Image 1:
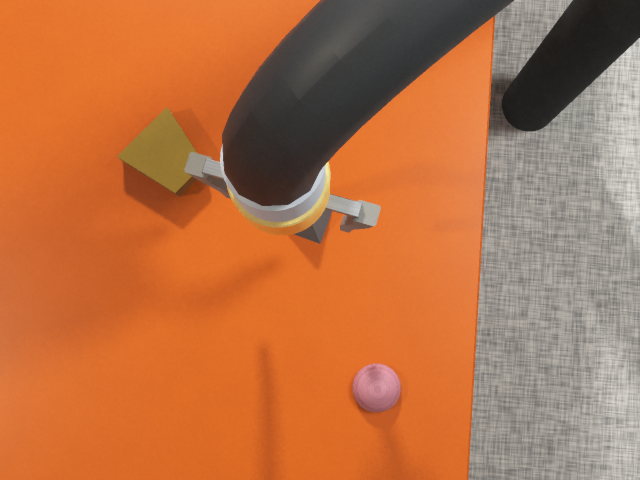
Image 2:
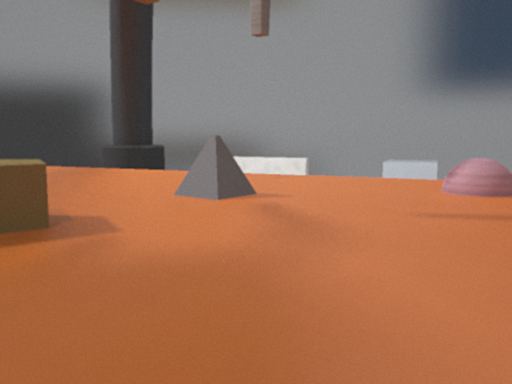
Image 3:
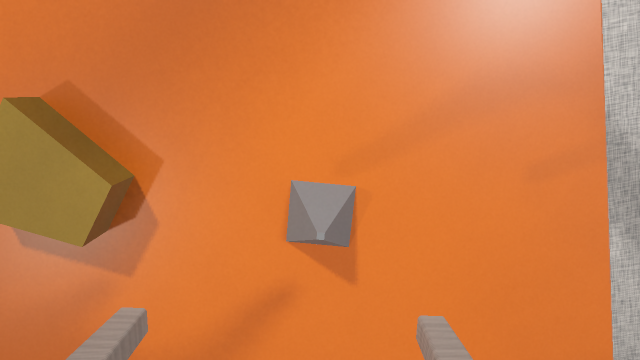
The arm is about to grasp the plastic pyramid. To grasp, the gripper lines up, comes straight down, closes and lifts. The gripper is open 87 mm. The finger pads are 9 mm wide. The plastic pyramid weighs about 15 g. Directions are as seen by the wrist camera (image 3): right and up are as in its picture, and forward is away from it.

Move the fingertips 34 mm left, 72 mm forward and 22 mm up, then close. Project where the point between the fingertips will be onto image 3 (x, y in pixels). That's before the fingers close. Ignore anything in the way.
[228, 228]

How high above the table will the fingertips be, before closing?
22 mm

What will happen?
A finger hits the plastic pyramid on the way in.
